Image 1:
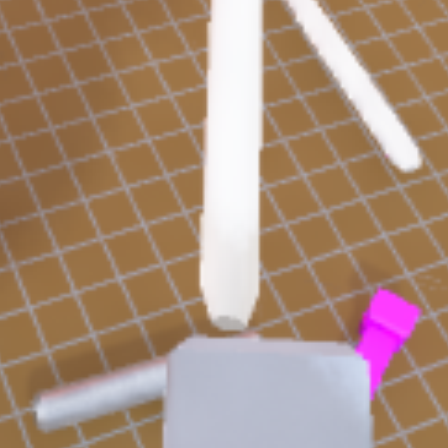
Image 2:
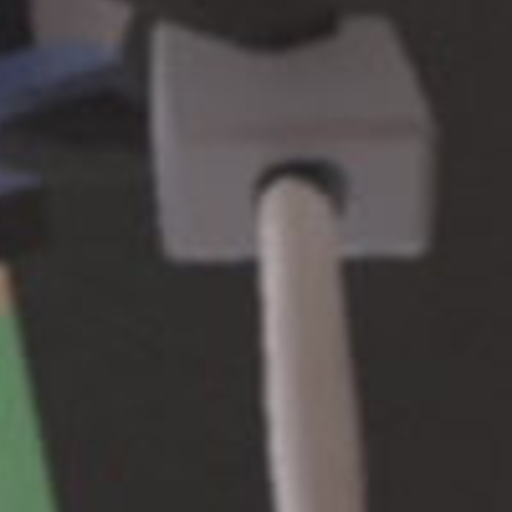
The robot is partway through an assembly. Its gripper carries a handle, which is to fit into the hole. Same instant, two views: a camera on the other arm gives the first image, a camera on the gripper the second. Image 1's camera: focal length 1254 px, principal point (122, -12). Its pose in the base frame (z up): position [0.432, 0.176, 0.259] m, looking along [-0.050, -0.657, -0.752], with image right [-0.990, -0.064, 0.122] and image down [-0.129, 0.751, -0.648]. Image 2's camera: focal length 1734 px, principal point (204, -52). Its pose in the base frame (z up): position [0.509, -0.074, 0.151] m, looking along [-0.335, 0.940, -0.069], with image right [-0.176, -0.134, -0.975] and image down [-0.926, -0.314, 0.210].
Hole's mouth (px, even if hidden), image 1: (260, 392)
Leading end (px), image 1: (228, 323)
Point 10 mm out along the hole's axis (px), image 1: (260, 305)
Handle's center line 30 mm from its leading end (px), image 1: (234, 86)
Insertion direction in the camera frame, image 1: [-0.07, 0.79, -0.60]
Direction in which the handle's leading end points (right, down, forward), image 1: [-0.07, 0.84, -0.54]
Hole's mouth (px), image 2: (302, 193)
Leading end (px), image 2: (294, 193)
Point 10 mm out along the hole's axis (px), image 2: (312, 231)
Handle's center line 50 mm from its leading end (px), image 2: (315, 440)
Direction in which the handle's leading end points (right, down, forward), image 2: [0.01, -0.33, 0.94]
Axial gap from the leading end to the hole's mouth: 7 mm
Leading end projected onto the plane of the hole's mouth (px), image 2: (288, 168)
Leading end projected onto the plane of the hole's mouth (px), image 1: (227, 384)
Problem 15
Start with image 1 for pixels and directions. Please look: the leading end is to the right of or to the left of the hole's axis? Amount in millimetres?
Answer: Left, 4 mm
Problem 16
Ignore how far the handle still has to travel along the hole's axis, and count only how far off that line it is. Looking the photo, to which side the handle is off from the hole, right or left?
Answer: Left
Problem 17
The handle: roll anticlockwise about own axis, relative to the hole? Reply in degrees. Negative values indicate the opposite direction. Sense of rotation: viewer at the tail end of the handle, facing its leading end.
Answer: -19
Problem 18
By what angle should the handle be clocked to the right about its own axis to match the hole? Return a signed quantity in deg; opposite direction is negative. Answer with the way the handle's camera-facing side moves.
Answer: 19
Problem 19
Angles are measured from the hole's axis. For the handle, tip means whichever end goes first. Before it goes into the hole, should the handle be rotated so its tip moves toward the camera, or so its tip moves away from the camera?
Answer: It should be rotated so its tip moves toward the camera.
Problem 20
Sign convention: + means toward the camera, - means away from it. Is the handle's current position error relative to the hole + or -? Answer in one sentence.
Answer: The error is +.
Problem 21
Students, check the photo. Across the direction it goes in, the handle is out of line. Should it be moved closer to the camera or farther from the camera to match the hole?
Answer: Farther
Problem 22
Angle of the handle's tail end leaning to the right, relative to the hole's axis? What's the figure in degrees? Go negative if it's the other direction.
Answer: 0
